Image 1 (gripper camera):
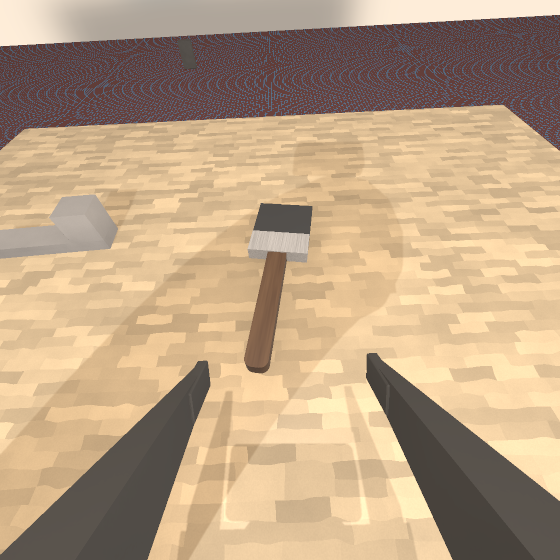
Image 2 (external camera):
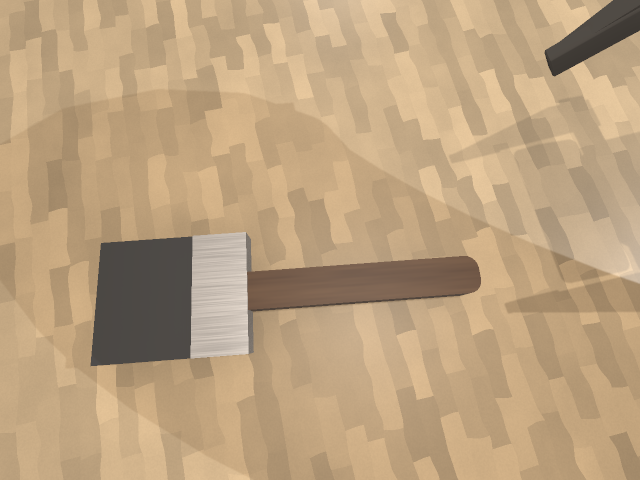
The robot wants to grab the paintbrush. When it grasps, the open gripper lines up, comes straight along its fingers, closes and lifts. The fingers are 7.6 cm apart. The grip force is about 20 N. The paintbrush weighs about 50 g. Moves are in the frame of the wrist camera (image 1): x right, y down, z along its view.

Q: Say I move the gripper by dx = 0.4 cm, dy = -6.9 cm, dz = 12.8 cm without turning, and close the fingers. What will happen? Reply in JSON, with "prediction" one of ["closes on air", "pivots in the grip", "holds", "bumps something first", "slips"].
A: {"prediction": "holds"}

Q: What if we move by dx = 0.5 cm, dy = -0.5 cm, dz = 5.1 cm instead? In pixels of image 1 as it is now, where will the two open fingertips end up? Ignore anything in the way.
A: (236, 339) and (350, 334)

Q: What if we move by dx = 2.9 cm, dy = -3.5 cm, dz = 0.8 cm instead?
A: (269, 299) and (417, 292)

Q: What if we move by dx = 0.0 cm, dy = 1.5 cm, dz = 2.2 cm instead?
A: (219, 386) and (354, 380)

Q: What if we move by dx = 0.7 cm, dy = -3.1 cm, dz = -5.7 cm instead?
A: (182, 329) and (455, 316)

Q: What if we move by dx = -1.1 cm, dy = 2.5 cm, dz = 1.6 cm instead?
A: (196, 409) and (336, 403)

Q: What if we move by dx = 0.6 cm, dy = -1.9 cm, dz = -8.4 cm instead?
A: (127, 424) and (542, 406)
